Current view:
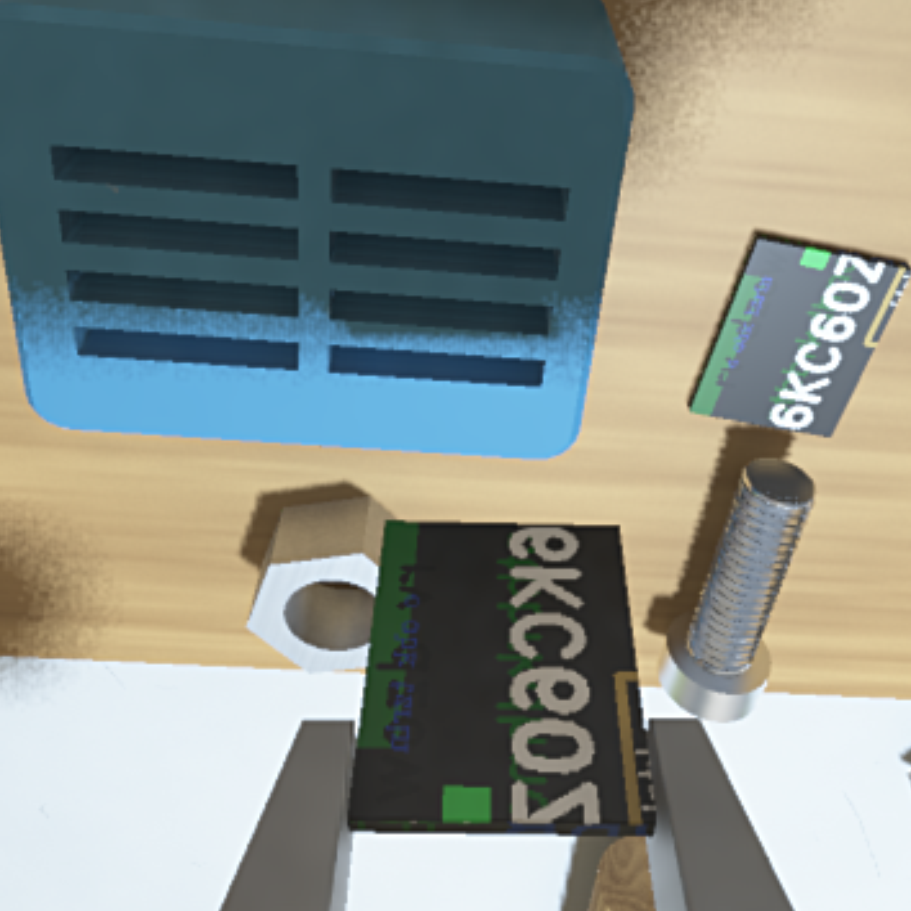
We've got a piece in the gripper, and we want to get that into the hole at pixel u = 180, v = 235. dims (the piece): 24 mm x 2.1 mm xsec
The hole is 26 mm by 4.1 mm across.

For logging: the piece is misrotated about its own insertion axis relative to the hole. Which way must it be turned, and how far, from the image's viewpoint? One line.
clockwise 4 degrees
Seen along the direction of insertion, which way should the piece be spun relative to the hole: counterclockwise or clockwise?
It should be spun clockwise.
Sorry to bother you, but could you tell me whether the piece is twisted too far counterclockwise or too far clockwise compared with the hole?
Counterclockwise
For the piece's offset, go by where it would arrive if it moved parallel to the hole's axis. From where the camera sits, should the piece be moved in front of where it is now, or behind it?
in front
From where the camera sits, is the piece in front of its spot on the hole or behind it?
behind
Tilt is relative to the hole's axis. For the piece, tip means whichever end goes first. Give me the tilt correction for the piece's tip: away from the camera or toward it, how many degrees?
Away from the camera, 2°
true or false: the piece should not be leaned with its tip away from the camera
false
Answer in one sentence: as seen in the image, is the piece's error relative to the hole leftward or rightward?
Its error is rightward.
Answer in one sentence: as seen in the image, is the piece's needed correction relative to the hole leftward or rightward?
Its needed correction is leftward.
